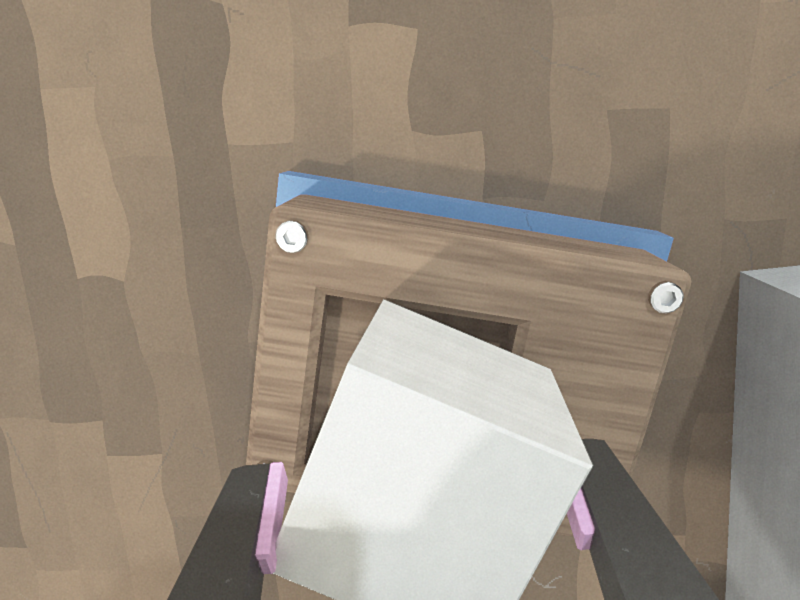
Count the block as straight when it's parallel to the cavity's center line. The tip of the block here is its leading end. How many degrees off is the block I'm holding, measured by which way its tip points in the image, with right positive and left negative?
4°
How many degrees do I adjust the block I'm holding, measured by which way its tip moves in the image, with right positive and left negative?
-4°
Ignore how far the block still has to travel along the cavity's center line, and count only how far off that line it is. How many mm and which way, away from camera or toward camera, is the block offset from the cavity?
0.6 mm away from the camera.
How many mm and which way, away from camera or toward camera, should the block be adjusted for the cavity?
0.6 mm toward the camera.
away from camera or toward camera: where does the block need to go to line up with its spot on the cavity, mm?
toward camera, 0.6 mm
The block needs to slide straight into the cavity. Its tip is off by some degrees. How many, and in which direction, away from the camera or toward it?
3 degrees, away from the camera.
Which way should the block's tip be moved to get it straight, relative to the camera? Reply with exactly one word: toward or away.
toward
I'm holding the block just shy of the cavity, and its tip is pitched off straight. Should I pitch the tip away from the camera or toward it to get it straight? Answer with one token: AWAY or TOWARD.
TOWARD
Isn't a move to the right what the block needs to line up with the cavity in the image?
No
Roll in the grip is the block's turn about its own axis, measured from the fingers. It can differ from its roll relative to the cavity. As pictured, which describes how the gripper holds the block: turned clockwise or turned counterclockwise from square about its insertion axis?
It's held turned clockwise from square.
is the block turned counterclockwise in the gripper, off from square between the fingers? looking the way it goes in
no
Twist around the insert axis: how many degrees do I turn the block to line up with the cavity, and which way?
13°, counterclockwise
